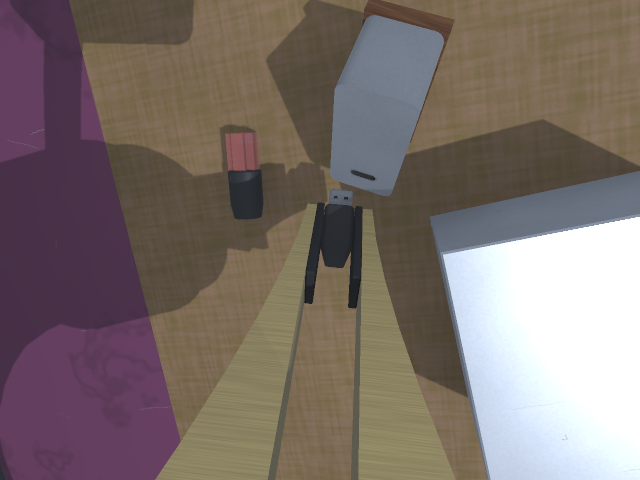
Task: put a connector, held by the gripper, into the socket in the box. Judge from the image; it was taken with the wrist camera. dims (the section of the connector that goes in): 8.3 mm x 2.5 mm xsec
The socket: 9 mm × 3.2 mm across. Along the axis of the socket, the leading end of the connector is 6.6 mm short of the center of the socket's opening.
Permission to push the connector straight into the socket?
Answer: Not yet. Swing the connector's rear end 14.0° left and 2.5° to the far side, pivoting on its leading end. Move the connector 5.1 mm right and 4.4 mm to the near side. Then push it straight in.
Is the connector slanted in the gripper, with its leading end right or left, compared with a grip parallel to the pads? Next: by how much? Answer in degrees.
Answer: 0.0°
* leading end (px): (341, 191)
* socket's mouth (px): (363, 175)
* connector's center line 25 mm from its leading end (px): (335, 256)
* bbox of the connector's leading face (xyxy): [330, 188, 352, 193]
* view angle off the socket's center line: 59.2°
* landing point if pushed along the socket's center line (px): (347, 176)
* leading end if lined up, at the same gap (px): (357, 190)
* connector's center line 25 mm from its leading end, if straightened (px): (317, 253)
